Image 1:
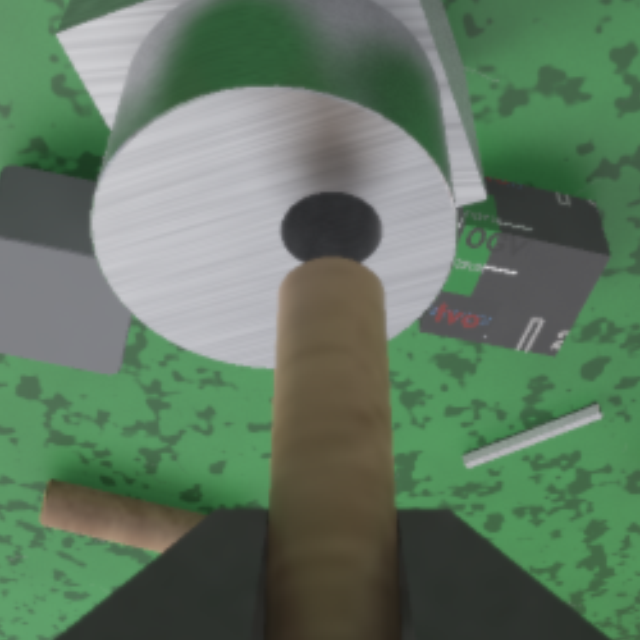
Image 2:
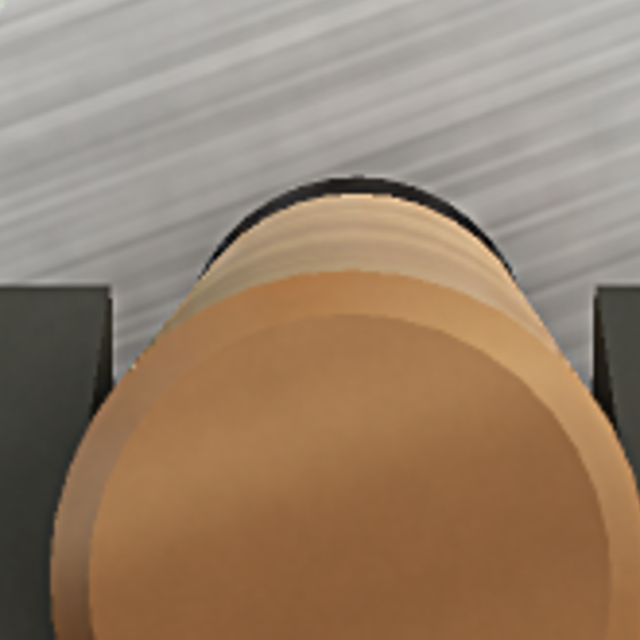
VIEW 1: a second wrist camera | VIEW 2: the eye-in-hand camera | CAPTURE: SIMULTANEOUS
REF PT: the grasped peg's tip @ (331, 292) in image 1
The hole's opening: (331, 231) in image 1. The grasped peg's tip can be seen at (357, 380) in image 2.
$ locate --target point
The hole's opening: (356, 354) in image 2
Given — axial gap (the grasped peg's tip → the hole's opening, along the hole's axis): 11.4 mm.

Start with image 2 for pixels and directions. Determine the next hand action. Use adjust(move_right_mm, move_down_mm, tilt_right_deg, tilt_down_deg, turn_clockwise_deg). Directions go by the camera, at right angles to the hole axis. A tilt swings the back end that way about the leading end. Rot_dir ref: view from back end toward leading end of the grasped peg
adjust(0.0, -0.1, 0, 0, 0)
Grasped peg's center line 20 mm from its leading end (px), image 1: (332, 421)
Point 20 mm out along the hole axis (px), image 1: (331, 345)
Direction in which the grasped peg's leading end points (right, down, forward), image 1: [0.00, -0.69, 0.72]
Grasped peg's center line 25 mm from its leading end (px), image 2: (354, 446)
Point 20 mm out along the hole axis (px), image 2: (357, 397)
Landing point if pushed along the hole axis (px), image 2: (357, 357)
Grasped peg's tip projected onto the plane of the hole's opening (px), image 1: (331, 231)
